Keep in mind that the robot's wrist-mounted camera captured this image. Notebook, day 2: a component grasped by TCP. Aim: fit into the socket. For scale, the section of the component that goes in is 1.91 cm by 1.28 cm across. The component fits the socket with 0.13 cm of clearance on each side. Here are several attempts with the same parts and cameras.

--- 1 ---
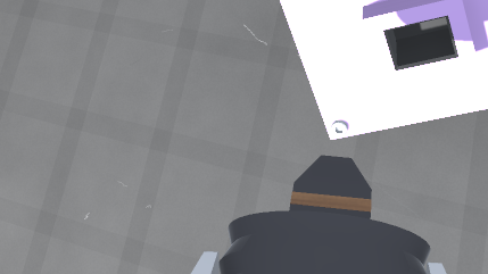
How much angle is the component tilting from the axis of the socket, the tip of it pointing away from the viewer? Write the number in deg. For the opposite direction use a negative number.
-13
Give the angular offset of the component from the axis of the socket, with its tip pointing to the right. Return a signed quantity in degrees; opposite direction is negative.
+2
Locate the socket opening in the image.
(421, 43)
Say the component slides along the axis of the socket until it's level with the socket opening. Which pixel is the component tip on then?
(348, 47)

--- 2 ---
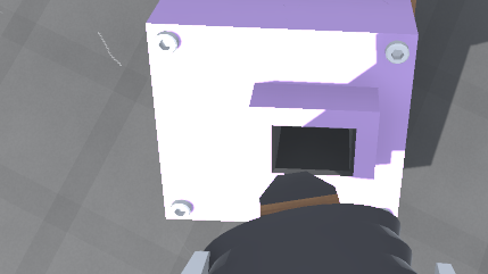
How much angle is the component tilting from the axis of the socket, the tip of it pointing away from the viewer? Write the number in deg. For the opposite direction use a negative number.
+5
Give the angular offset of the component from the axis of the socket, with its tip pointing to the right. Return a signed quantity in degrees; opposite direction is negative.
-12
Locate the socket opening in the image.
(313, 151)
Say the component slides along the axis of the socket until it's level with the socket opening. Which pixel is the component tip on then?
(294, 157)

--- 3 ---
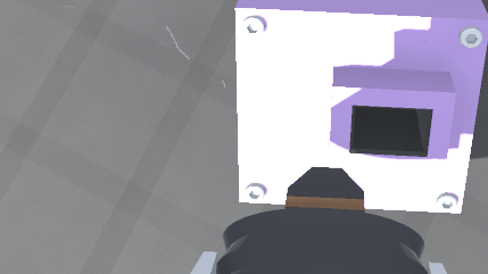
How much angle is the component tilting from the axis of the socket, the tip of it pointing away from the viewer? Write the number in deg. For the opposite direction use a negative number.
-3
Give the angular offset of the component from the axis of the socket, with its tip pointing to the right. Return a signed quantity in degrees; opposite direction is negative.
0
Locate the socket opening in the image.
(390, 131)
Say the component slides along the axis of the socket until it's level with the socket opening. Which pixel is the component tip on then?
(328, 132)

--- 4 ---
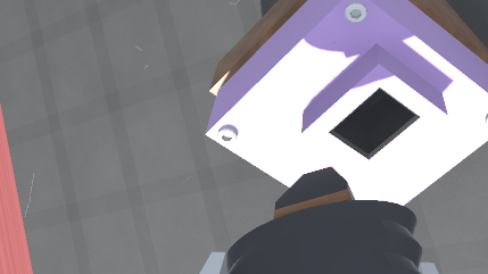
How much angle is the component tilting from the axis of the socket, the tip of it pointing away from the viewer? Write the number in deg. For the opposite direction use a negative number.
+3
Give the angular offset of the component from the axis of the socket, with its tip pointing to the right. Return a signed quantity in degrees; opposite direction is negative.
-1
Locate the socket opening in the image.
(374, 124)
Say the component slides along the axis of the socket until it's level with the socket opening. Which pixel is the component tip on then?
(322, 115)
